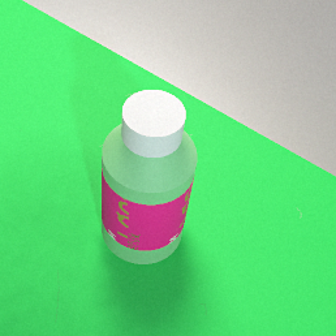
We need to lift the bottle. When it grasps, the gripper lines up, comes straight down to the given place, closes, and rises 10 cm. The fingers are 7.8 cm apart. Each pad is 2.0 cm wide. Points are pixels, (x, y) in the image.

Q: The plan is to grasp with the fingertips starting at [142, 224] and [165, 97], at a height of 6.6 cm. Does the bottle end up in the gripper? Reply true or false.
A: true
